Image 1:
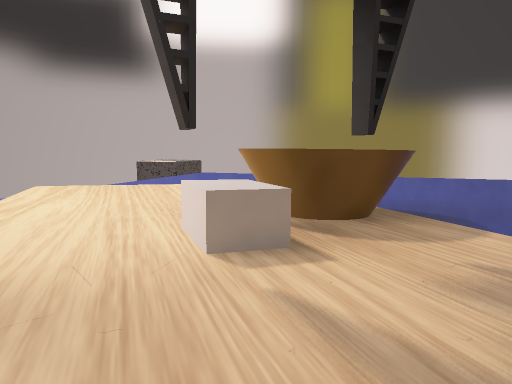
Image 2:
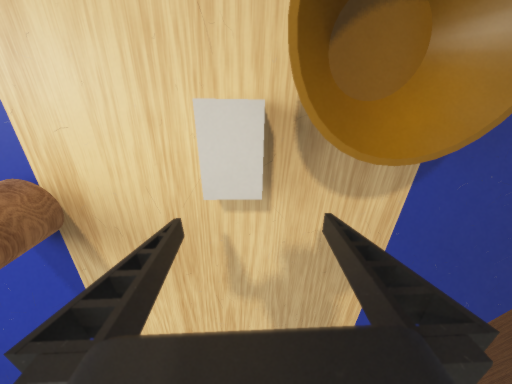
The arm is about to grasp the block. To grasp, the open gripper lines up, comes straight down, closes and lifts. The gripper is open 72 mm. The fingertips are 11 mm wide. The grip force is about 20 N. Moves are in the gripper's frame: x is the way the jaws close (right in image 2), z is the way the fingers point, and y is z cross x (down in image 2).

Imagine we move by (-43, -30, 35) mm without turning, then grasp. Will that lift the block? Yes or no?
No
